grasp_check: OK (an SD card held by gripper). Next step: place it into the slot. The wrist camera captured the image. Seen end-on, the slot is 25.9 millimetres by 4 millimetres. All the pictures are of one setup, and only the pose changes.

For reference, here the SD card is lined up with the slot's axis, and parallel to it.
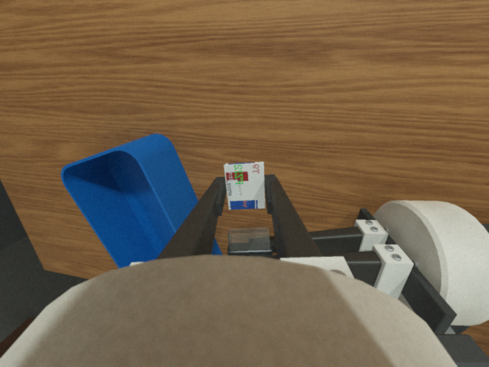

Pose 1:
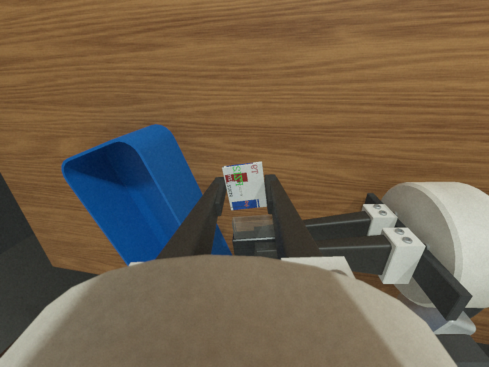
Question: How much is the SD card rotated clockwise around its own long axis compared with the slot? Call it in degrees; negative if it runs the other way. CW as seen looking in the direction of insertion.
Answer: 0
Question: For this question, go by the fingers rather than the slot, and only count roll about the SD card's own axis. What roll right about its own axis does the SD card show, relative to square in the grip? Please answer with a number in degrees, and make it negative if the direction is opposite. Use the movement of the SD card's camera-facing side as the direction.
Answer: 0
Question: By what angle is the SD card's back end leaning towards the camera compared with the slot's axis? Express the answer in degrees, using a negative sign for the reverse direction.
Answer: 2
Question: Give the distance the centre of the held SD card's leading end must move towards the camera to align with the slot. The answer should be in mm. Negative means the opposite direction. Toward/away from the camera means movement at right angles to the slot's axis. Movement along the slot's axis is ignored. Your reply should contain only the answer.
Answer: 0.7
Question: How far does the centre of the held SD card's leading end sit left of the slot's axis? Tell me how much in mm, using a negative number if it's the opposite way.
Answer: 2.0
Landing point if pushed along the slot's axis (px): [250, 218]

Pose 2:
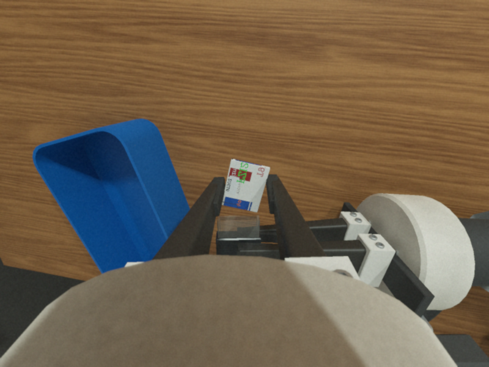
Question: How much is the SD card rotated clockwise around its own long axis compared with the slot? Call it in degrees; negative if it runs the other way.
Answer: 4
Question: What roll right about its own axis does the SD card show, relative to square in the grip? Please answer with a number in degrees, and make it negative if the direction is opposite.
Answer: 0
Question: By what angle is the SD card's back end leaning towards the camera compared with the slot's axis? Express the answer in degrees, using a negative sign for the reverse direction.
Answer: -1
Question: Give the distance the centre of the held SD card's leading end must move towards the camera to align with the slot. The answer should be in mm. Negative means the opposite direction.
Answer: -2.7
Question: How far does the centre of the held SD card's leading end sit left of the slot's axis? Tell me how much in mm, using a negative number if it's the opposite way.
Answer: -0.6
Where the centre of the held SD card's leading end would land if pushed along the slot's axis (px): [239, 220]

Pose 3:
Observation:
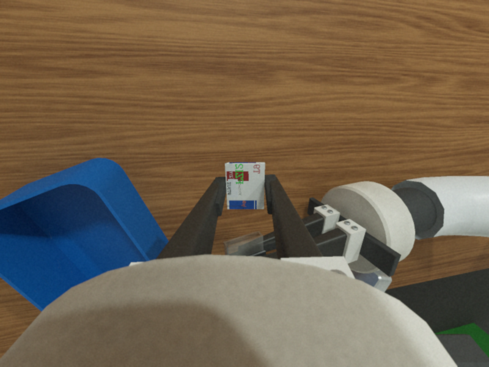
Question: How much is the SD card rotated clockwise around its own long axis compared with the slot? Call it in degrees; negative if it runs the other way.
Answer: 25
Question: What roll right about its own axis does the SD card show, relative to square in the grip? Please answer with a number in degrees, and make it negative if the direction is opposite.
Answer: 0
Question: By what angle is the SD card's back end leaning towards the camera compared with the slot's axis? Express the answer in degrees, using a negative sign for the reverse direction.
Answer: -1
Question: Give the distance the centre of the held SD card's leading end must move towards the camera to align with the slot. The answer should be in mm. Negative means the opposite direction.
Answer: -4.9
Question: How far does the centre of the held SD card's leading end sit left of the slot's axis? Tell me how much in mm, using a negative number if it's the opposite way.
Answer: -2.7
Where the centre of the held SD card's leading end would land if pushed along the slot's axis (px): [247, 242]

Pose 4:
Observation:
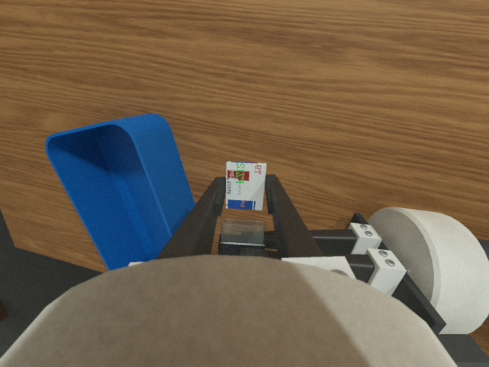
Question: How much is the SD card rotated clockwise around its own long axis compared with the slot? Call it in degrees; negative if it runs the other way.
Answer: 0
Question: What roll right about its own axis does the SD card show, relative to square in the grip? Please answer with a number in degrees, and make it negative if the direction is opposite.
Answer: 0
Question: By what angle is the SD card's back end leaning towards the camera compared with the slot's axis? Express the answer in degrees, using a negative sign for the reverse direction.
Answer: -2
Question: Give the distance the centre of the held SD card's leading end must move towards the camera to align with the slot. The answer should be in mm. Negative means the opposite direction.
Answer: 2.2
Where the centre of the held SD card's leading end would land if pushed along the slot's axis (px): [243, 220]

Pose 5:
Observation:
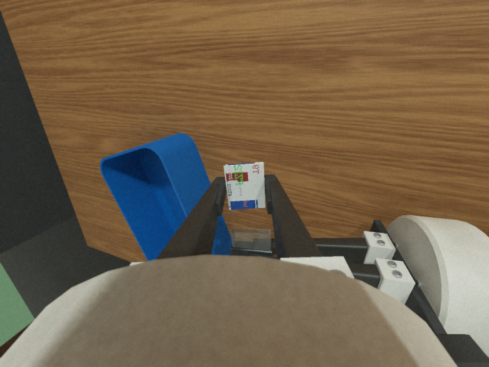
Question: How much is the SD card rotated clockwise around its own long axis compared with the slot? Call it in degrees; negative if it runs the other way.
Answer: -11
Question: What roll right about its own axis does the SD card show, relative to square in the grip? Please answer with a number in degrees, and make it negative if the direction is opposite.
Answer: 1
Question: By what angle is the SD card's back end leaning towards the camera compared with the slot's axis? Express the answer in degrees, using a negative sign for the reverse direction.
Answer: 2
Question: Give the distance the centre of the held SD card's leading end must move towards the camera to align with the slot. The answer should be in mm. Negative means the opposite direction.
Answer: -6.4
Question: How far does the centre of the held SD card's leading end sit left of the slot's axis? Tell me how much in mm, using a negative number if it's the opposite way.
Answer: 1.5
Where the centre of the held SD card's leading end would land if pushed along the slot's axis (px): [249, 236]
